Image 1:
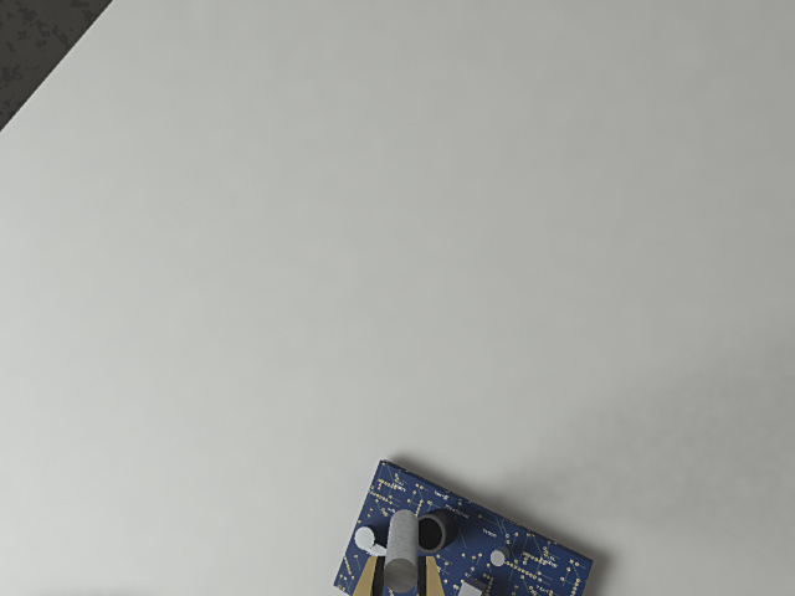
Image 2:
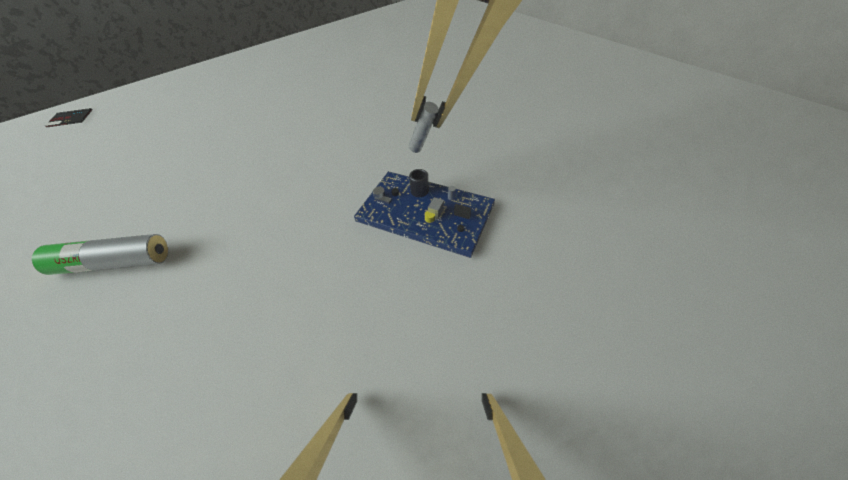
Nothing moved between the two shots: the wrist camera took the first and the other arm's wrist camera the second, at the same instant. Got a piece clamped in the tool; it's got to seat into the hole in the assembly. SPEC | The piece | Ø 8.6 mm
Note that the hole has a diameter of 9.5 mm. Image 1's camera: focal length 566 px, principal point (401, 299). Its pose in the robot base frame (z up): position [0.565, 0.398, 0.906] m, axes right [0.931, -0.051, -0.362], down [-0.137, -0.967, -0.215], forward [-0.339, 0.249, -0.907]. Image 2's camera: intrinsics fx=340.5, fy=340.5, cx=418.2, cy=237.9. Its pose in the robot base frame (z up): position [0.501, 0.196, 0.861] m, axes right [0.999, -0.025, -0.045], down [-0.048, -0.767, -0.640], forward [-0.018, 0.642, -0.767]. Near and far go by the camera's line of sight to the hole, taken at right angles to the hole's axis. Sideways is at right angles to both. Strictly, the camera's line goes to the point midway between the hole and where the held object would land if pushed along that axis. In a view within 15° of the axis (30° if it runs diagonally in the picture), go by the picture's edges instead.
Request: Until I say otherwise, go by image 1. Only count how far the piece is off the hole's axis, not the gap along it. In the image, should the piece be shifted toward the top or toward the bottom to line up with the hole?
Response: Toward the bottom
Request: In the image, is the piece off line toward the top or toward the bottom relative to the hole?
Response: Toward the top
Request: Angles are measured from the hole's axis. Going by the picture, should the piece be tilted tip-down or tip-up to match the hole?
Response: tip-down
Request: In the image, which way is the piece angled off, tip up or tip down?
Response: Tip up
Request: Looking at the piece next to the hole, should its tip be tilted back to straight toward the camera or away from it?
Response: Its tip should be tilted back toward the camera.
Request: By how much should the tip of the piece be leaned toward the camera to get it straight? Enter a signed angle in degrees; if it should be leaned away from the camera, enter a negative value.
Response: 12.1°
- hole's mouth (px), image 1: (427, 533)
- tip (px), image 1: (404, 523)
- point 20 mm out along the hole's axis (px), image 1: (406, 544)
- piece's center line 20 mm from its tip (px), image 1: (402, 552)
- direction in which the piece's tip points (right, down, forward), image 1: [0.04, 0.01, 1.00]
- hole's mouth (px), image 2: (418, 174)
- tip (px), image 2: (415, 147)
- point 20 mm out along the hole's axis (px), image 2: (417, 148)
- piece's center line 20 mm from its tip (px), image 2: (424, 124)
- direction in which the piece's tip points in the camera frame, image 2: [-0.27, 0.42, 0.87]
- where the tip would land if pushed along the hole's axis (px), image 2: (416, 169)
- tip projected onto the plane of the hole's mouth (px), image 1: (422, 516)
